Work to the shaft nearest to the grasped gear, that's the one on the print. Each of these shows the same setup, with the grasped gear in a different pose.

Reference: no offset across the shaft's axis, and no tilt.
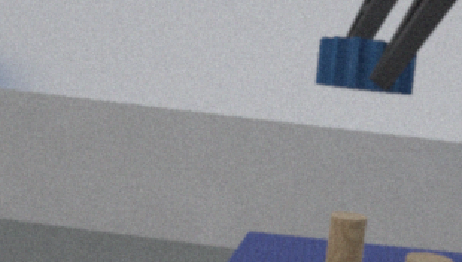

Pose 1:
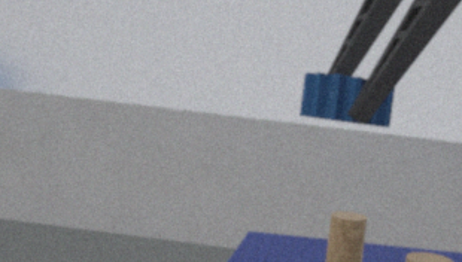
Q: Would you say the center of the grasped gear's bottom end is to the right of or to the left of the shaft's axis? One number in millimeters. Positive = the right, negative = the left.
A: -5
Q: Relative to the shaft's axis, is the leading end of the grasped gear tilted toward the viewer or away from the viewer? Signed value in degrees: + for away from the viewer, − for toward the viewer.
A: -3
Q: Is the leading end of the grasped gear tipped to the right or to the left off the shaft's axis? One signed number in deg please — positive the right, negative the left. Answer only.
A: -1
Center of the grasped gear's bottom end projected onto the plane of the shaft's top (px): [335, 206]

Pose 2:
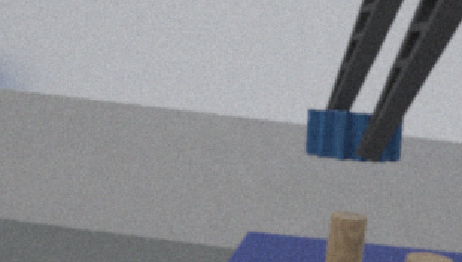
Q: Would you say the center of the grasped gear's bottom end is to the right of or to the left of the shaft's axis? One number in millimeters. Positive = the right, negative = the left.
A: -1
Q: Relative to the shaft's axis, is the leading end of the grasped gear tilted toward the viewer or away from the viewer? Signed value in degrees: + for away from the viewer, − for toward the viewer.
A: 0
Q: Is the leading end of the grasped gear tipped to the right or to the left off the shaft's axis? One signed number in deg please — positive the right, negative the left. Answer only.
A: +2
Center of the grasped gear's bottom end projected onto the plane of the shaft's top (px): [346, 213]

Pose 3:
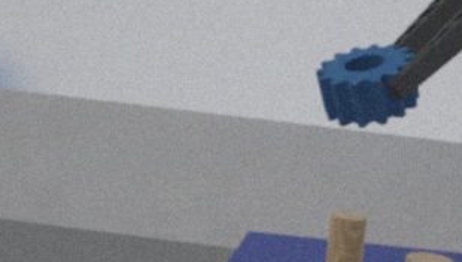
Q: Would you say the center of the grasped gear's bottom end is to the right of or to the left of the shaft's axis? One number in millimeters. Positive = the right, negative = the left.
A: +3
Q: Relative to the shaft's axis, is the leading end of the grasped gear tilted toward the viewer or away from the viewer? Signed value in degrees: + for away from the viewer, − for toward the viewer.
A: +27
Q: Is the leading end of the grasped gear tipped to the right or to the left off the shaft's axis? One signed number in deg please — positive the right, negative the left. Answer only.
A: +15
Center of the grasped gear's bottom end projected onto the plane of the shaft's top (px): [358, 215]

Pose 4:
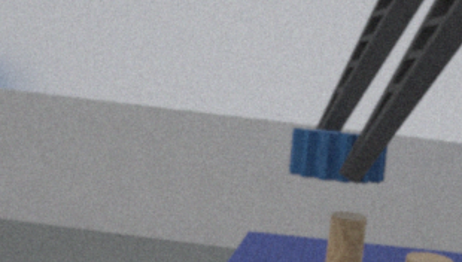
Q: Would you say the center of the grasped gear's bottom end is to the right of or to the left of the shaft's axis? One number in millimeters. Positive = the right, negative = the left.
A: -6
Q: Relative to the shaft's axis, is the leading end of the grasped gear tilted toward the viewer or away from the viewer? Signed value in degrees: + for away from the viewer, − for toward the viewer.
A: -2
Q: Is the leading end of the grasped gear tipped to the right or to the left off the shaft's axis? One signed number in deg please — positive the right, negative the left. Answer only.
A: +1
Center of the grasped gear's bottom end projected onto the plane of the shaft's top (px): [332, 213]
